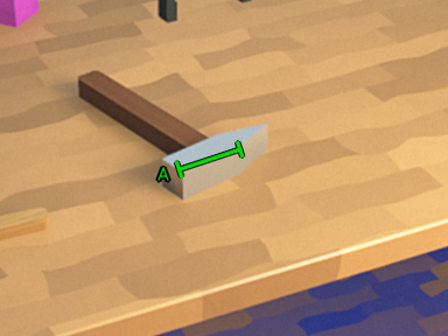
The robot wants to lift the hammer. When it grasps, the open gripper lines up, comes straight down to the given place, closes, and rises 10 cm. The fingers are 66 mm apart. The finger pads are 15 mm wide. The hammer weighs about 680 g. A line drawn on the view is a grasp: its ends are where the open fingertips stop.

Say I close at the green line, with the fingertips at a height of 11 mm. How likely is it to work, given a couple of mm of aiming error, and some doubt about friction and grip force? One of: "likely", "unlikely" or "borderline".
unlikely
